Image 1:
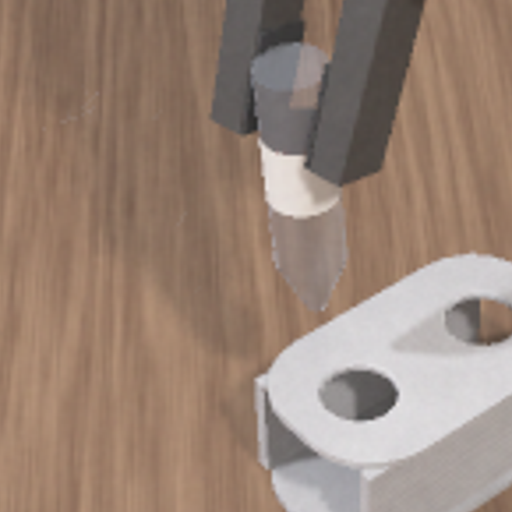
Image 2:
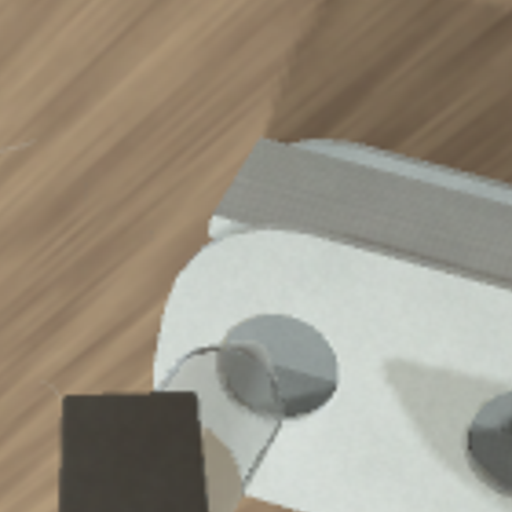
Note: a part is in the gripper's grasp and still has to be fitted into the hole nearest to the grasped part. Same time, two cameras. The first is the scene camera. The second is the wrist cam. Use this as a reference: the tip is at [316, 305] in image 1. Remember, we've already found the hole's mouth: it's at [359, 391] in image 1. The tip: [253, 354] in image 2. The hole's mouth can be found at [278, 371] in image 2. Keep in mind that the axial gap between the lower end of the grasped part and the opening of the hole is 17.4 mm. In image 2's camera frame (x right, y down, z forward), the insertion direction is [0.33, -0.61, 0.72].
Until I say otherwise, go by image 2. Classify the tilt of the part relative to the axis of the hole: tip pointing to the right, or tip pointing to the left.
Right

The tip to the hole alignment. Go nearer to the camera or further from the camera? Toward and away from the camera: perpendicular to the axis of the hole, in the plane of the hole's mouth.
Further

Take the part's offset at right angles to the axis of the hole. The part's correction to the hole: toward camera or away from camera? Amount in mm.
Away from camera, 12 mm.

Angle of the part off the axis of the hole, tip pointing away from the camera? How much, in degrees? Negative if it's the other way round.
2

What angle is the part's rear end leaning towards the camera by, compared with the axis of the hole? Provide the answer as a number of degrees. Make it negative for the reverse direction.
2
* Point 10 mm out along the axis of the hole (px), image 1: [359, 358]
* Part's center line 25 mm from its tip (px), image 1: [306, 216]
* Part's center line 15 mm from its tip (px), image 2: [218, 409]
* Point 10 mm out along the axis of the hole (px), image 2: [260, 407]
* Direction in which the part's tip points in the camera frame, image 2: [0.37, -0.57, 0.74]
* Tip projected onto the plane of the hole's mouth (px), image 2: [285, 290]
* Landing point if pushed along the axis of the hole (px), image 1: [317, 364]
